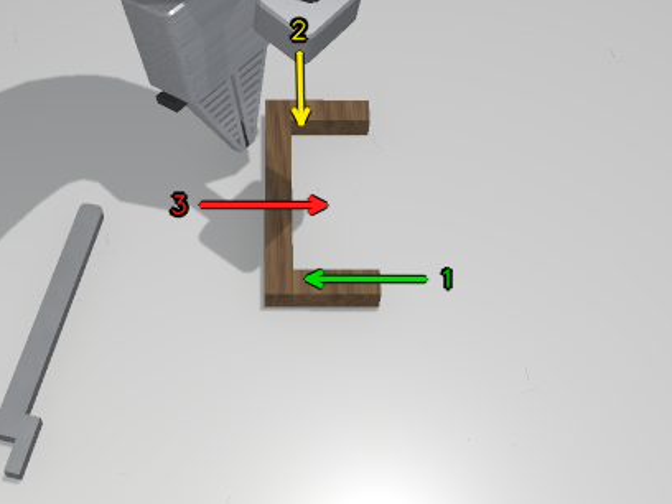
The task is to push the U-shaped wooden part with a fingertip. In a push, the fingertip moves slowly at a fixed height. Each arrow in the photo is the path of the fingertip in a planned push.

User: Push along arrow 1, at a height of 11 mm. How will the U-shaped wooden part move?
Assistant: It slides, and turns clockwise by about 25° (seen from above).
